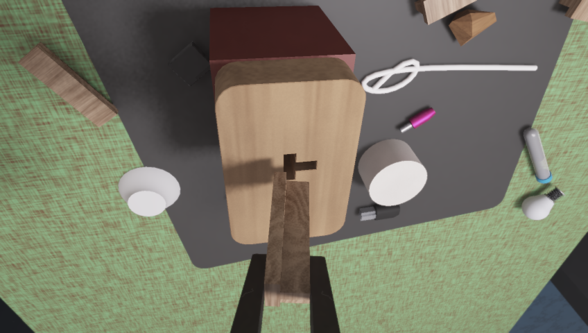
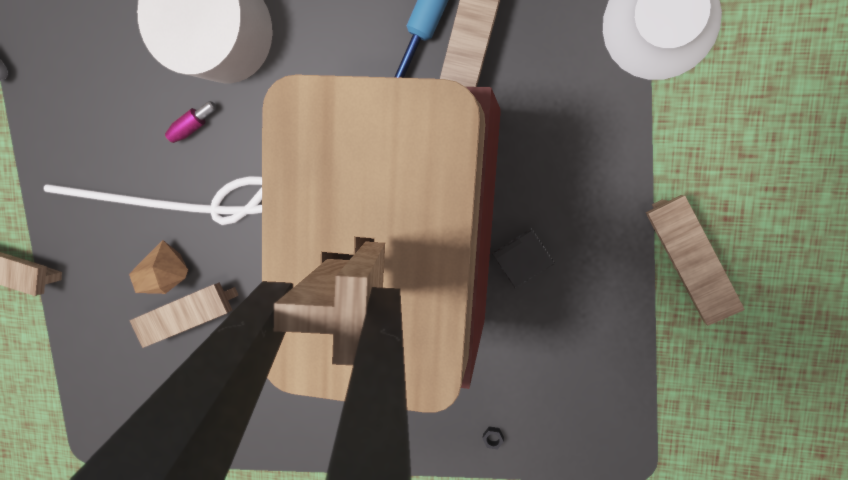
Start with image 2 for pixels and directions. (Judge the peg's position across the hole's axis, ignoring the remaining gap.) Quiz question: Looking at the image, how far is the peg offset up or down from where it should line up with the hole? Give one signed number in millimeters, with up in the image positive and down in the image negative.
+0.7 mm
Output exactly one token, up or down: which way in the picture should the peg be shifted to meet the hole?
down
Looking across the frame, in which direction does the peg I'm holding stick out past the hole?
To the right.
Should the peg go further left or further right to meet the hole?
left
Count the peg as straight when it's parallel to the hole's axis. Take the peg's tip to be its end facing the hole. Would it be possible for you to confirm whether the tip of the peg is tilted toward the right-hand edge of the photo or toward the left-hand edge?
It is tilted toward the left-hand edge.
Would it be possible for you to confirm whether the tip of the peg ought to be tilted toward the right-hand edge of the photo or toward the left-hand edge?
It ought to be tilted toward the right-hand edge.
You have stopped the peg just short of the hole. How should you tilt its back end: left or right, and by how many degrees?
Left, 11°
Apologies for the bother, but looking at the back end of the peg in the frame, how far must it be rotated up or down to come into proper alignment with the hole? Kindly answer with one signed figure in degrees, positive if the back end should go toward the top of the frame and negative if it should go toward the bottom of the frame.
-3°
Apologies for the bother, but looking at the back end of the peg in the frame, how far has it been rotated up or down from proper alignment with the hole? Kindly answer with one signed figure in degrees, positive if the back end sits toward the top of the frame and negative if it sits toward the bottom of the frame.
+3°
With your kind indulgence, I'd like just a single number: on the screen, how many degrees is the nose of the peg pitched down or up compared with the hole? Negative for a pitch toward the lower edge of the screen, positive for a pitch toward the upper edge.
-3°
